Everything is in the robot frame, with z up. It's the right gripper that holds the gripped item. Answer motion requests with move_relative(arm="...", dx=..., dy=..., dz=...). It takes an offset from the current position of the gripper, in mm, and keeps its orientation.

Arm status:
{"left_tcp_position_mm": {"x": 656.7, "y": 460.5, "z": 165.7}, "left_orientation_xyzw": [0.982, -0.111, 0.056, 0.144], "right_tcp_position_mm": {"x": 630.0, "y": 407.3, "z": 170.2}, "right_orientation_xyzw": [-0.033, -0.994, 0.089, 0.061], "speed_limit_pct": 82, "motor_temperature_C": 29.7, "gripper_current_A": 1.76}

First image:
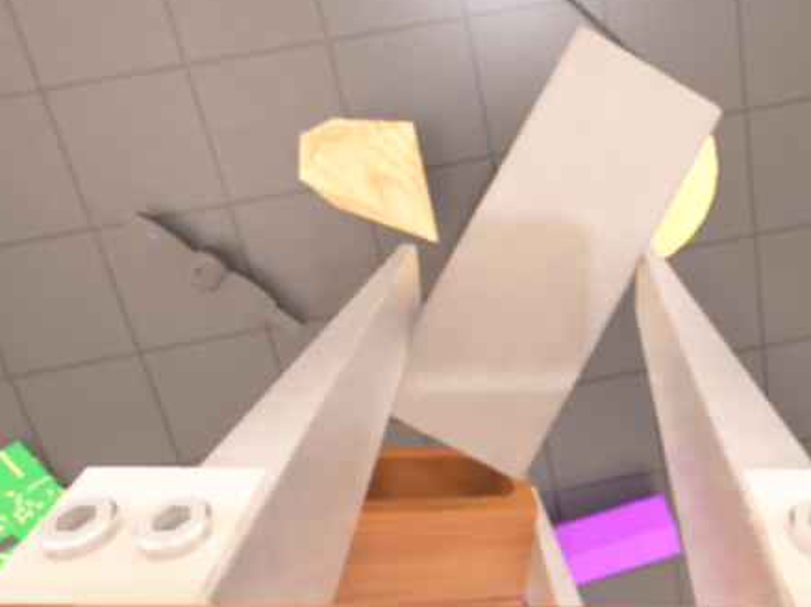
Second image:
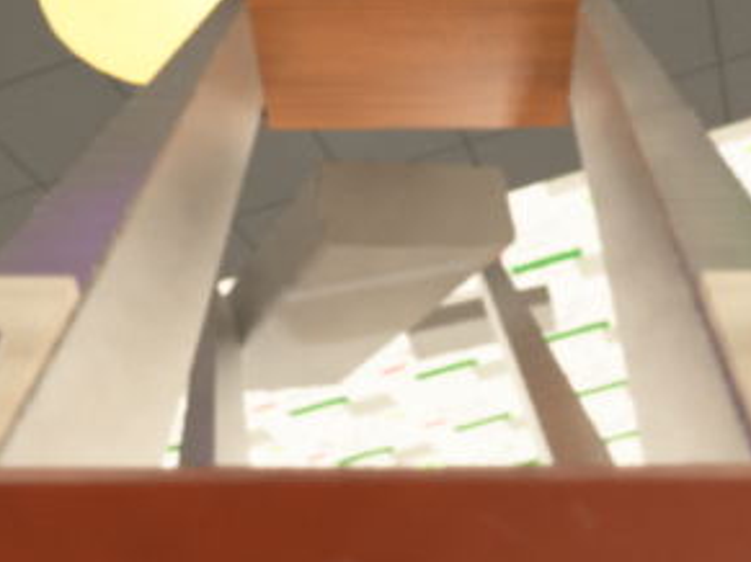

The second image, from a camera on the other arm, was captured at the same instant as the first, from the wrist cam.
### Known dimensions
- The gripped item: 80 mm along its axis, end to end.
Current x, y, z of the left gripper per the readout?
{"x": 656.7, "y": 460.5, "z": 165.7}
